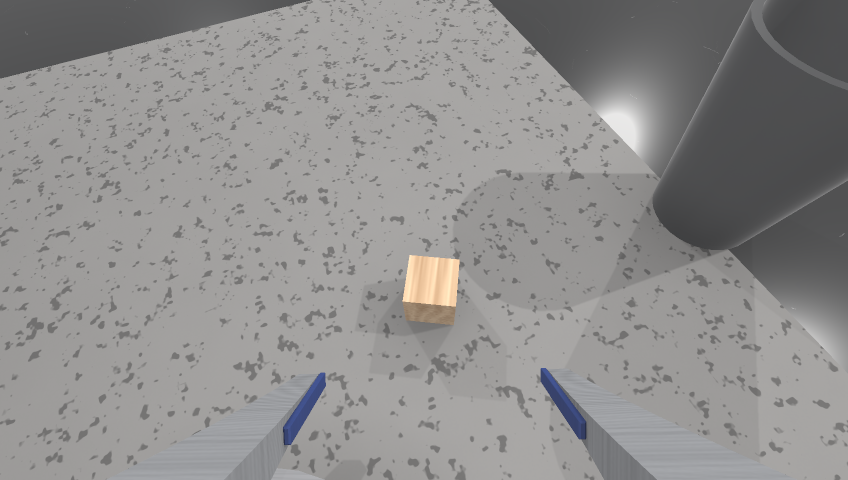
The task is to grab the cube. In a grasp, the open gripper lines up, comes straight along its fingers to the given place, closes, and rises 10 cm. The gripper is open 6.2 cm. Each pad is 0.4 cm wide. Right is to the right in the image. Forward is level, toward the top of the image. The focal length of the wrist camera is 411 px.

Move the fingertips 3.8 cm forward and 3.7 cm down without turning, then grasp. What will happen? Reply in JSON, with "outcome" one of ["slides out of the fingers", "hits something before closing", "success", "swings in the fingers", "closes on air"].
{"outcome": "closes on air"}

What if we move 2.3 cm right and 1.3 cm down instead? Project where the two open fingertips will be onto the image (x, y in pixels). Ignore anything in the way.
(408, 388) and (605, 384)

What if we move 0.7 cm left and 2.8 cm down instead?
(325, 399) and (503, 395)
